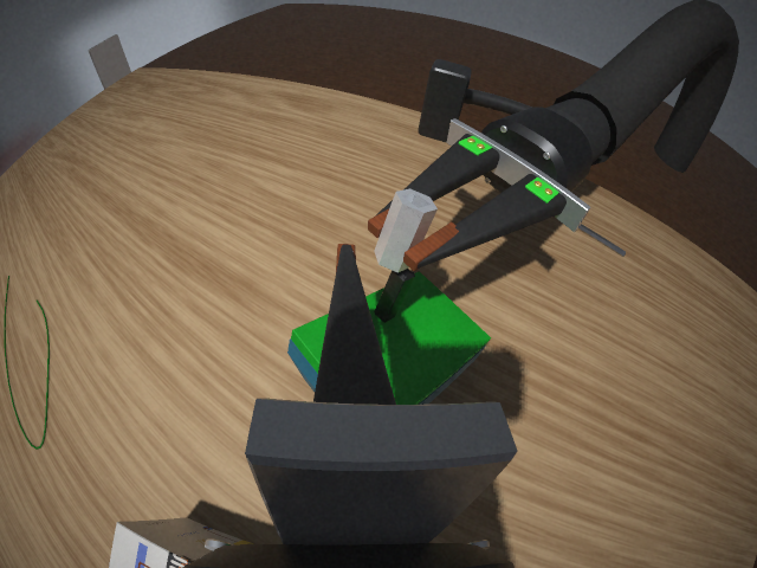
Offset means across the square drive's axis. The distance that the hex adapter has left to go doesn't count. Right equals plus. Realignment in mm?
8.1 mm
